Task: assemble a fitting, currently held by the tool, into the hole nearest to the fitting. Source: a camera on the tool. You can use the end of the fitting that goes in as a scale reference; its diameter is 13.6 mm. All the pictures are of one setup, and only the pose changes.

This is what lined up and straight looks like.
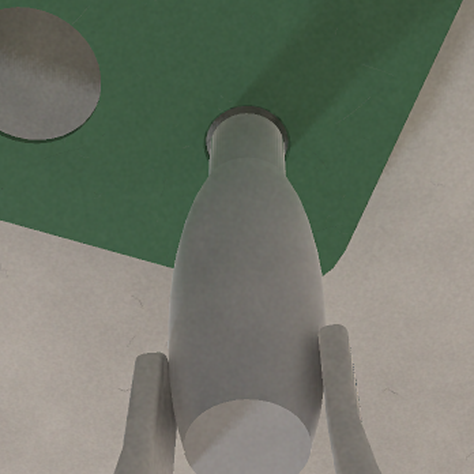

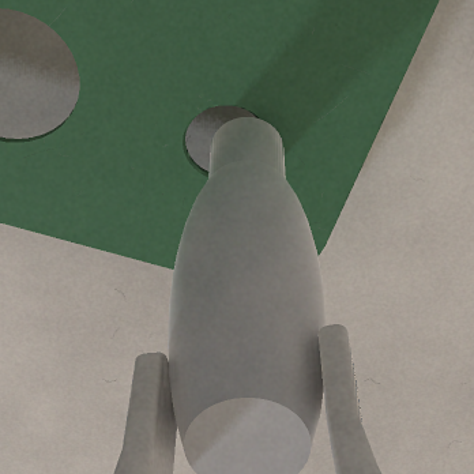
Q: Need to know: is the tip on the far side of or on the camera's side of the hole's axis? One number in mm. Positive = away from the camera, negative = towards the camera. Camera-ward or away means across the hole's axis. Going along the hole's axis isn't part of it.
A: 0.5
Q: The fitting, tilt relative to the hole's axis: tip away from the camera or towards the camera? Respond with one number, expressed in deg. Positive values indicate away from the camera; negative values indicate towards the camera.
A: 2
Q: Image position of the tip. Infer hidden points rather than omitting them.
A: (247, 149)

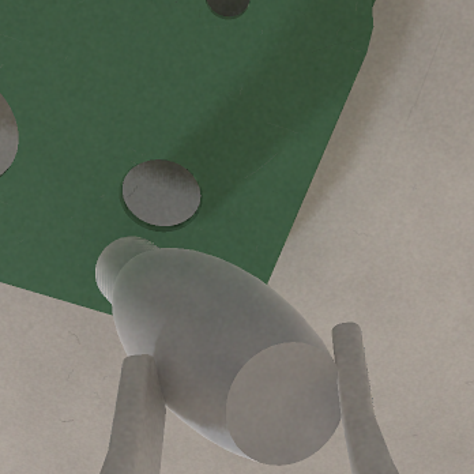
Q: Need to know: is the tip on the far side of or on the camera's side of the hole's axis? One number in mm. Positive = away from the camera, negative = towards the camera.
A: 12.2
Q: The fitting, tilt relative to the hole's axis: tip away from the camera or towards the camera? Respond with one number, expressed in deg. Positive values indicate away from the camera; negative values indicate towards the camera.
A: 26
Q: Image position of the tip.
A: (129, 270)

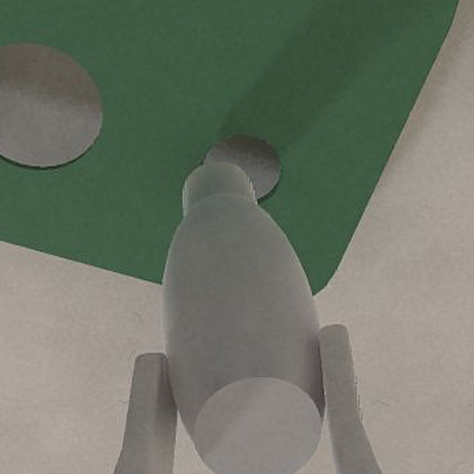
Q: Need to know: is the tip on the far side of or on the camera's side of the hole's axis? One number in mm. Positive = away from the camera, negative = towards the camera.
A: 1.4
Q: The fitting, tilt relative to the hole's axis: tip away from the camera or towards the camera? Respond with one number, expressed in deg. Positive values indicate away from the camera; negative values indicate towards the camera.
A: 9
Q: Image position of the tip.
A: (217, 194)

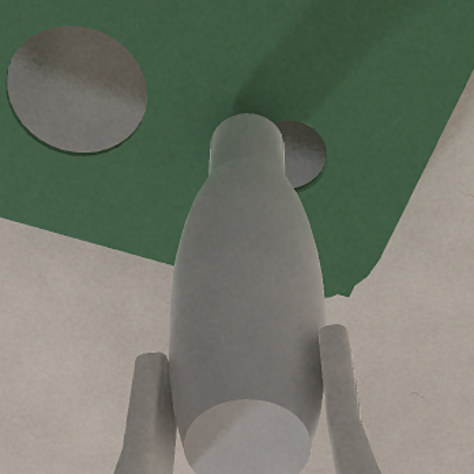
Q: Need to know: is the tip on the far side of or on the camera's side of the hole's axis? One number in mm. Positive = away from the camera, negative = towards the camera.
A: -5.1
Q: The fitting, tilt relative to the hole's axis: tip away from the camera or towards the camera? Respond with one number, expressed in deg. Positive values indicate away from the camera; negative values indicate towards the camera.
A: 0
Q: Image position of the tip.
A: (247, 145)

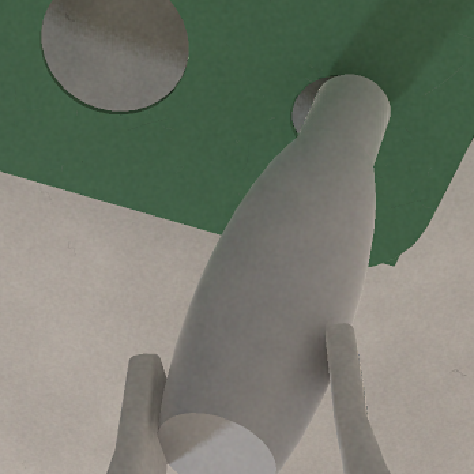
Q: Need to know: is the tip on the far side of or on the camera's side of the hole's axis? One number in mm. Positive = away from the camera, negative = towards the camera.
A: -2.8
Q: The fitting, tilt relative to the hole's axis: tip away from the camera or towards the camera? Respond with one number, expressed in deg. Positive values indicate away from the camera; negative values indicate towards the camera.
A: -5
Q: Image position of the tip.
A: (353, 106)
